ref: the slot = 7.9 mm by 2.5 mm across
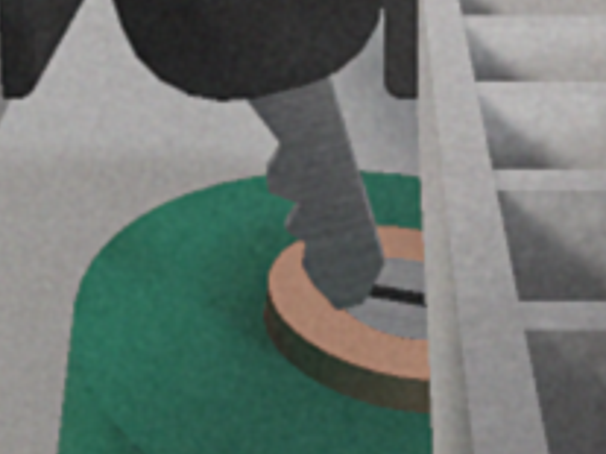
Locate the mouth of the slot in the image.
(409, 297)
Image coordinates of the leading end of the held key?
(350, 301)
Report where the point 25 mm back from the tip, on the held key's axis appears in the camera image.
(265, 30)
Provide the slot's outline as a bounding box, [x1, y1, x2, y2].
[364, 283, 453, 312]
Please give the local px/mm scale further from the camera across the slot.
5.7
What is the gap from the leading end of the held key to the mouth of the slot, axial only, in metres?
0.004 m
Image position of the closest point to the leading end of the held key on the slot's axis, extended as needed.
(416, 255)
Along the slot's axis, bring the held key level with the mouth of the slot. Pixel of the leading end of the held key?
(342, 345)
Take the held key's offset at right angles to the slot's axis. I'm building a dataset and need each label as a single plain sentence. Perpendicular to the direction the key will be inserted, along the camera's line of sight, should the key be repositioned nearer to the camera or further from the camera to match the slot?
It should be repositioned further from the camera.
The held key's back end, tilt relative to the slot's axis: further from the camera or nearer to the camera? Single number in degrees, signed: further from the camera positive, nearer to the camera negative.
+1
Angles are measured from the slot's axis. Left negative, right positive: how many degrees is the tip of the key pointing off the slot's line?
25°
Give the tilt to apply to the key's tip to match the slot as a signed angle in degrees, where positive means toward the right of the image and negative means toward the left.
-25°
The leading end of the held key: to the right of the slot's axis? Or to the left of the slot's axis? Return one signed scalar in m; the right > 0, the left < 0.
-0.005
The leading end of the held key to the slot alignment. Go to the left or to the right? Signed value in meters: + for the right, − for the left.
+0.005
